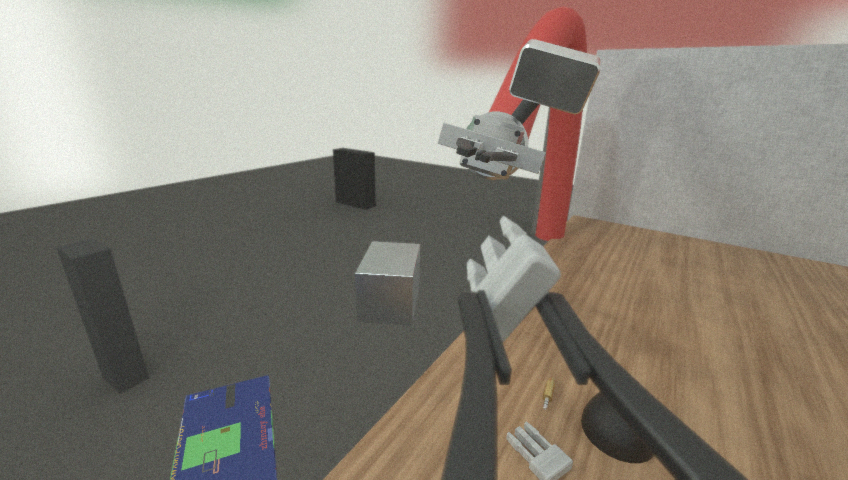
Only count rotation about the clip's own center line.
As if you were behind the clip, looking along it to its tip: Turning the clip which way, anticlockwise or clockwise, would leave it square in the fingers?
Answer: Anticlockwise

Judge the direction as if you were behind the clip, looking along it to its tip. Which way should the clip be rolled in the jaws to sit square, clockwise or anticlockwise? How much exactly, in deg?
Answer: Anticlockwise, 32°

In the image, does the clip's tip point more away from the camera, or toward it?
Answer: Away

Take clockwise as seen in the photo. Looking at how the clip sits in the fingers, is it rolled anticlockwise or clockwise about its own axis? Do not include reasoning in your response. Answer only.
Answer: Clockwise
